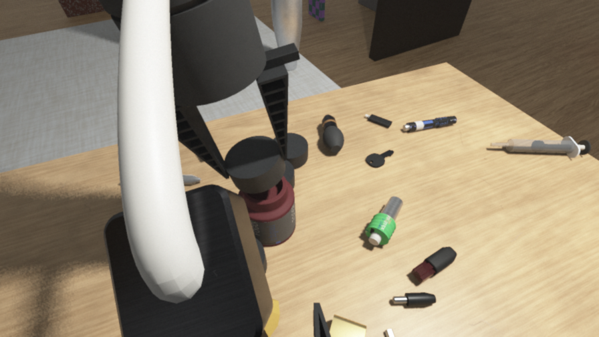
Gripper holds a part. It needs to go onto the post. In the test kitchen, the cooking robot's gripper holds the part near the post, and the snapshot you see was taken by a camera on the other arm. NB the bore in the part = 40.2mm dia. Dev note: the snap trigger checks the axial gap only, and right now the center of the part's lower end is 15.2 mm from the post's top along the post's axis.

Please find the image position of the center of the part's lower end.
(258, 171)
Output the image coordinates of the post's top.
(264, 185)
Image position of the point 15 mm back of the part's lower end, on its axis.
(253, 159)
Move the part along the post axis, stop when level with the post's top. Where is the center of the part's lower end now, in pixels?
(261, 183)
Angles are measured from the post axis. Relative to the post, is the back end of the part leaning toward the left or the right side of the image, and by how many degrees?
Toward the left side, 10 degrees
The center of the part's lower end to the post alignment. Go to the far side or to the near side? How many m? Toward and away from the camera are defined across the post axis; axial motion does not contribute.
near side, 0.0026 m
